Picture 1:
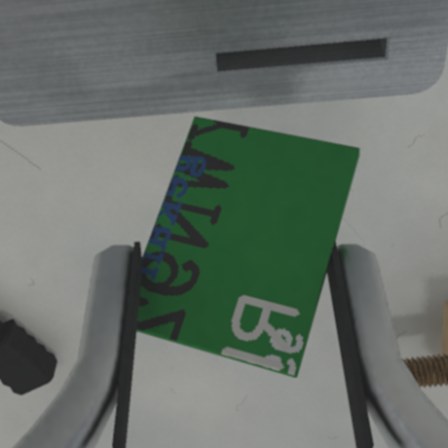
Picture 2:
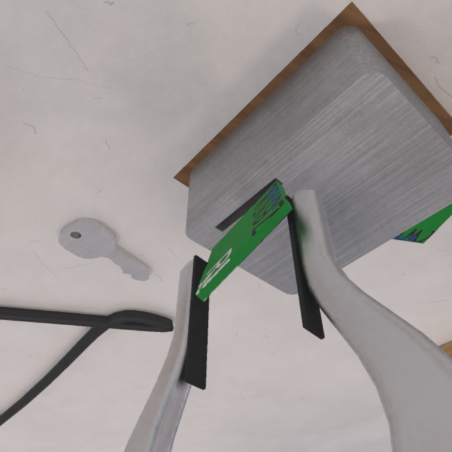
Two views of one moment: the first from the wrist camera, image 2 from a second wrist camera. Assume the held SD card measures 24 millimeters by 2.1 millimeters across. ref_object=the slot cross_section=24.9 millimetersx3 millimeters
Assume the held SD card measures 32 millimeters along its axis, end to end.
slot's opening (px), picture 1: (300, 56)
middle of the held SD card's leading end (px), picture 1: (275, 134)
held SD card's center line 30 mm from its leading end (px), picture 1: (209, 335)
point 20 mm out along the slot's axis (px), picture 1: (316, 135)
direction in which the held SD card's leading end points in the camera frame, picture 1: [0.31, -0.90, 0.29]
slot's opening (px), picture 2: (247, 207)
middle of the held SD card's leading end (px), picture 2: (246, 217)
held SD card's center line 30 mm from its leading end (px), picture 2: (242, 250)
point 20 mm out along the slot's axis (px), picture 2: (250, 261)
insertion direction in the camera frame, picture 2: [-0.01, -0.71, 0.70]
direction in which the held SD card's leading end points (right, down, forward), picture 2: [0.07, -0.23, 0.97]
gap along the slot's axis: 11 mm
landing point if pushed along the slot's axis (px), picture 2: (245, 188)
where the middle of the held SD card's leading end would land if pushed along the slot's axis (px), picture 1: (270, 90)
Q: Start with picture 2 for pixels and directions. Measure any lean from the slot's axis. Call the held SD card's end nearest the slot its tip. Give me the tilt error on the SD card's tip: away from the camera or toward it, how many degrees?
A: Away from the camera, 33°
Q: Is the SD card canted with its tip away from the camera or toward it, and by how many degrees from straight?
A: Tip away from the camera, 33°
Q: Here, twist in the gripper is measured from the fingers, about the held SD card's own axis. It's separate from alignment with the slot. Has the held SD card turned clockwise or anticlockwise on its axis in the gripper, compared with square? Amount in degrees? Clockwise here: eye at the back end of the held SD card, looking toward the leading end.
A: anticlockwise, 10°
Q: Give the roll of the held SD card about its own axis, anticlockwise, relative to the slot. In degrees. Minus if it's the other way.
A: 1
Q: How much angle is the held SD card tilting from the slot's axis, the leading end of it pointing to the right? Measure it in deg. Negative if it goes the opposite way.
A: 2
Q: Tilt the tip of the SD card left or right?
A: Left
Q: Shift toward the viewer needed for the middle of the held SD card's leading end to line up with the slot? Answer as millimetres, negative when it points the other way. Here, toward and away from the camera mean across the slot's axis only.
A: -7
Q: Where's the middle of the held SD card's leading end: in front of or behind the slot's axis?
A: in front
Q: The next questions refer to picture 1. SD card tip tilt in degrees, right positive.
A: 23
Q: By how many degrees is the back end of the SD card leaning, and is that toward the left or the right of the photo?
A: 23°, toward the left.
